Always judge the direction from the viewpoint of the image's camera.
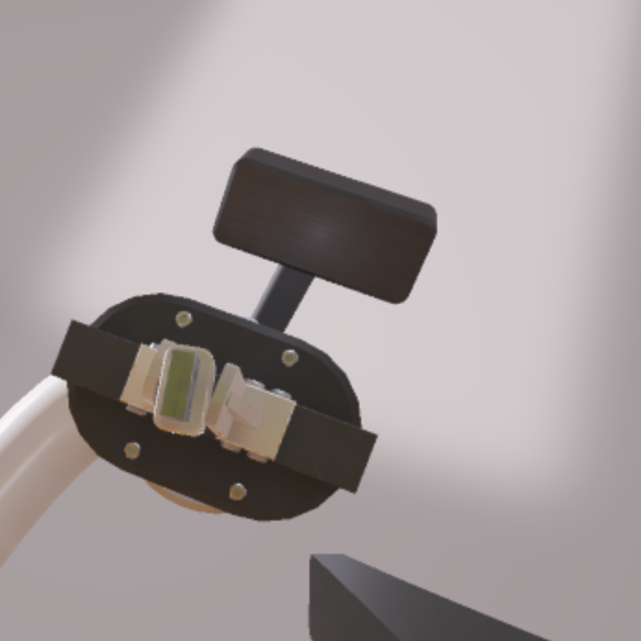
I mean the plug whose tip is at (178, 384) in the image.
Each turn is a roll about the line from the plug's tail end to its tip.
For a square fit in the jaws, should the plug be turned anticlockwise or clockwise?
clockwise

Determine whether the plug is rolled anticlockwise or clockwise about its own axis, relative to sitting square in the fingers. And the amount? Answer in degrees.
anticlockwise, 11 deg
